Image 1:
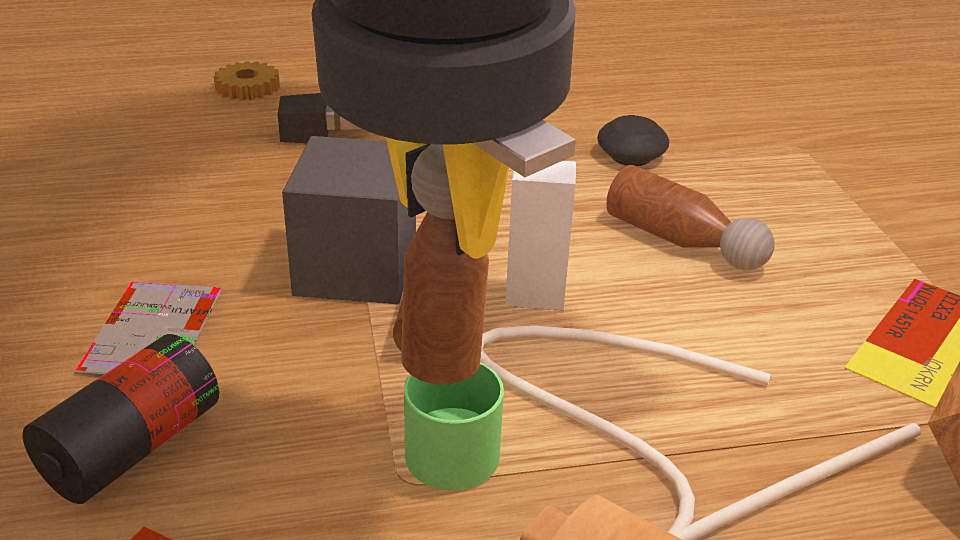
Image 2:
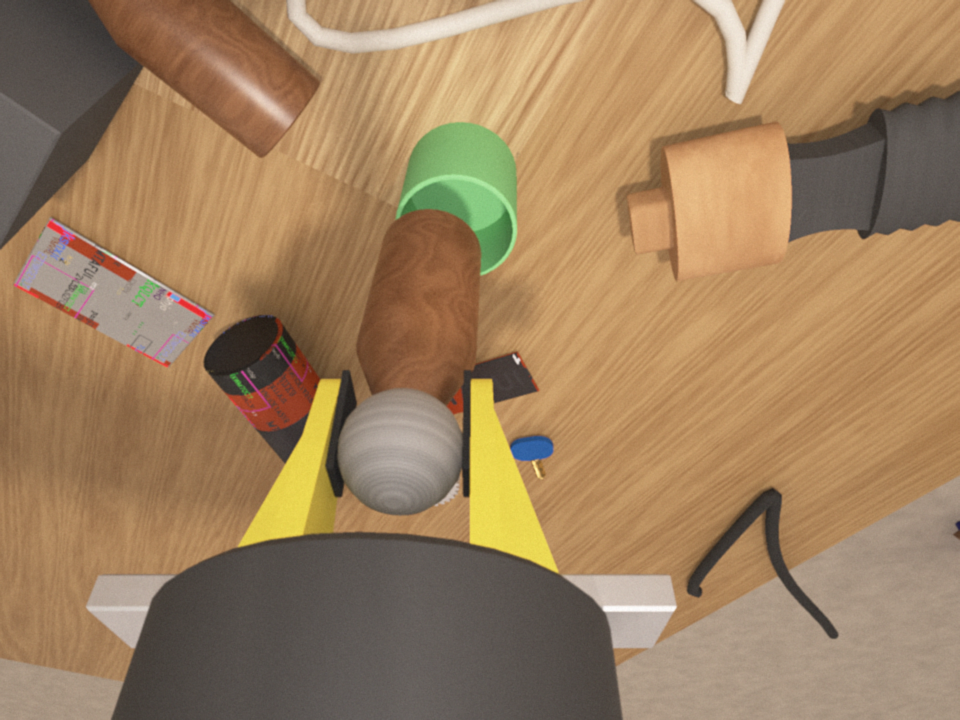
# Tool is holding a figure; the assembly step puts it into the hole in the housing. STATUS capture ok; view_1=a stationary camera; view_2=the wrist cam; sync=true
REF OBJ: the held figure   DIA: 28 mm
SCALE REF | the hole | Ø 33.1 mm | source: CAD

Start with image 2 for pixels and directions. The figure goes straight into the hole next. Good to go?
No. Swing the figure's rear end 2° to the far side, pivoting on its leading end. Move the figure 6.0 mm right and 2.0 mm to the near side. Then push it straight in.
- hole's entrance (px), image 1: (453, 388)
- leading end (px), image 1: (440, 359)
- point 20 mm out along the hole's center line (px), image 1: (454, 343)
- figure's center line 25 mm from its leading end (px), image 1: (444, 302)
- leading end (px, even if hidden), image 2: (431, 252)
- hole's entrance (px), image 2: (455, 231)
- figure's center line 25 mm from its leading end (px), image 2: (423, 306)
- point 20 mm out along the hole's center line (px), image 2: (451, 272)
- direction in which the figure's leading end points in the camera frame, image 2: [0.03, -0.67, 0.74]
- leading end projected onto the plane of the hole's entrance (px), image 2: (434, 233)
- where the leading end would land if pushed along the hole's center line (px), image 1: (440, 380)
